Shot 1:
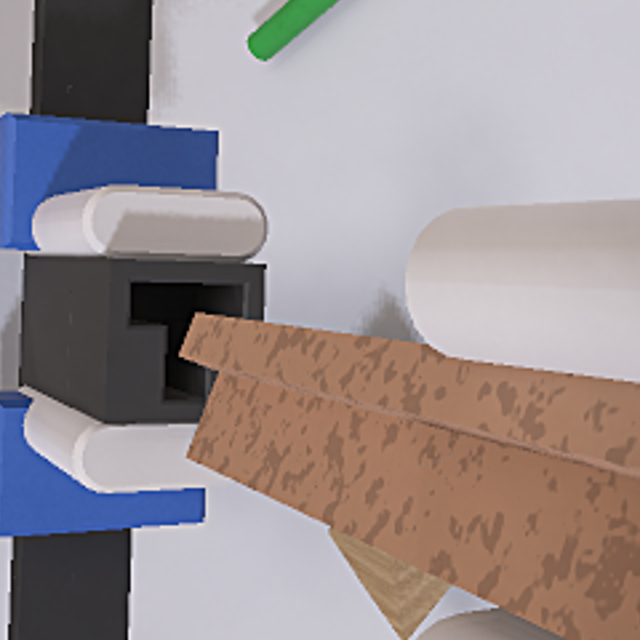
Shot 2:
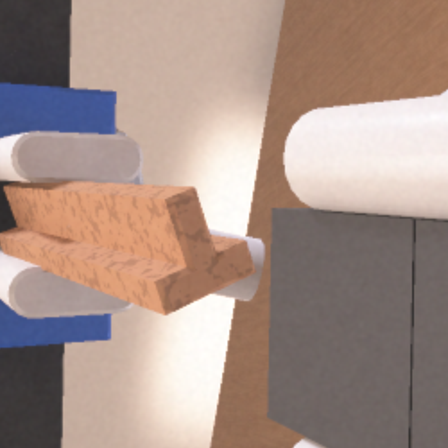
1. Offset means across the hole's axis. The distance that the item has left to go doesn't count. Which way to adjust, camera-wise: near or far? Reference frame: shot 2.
Far.
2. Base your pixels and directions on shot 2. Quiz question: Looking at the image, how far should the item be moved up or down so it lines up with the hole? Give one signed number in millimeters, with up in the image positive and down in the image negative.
-3.0 mm
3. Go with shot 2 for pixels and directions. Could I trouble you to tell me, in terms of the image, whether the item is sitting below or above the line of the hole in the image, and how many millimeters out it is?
Above, 3.0 mm
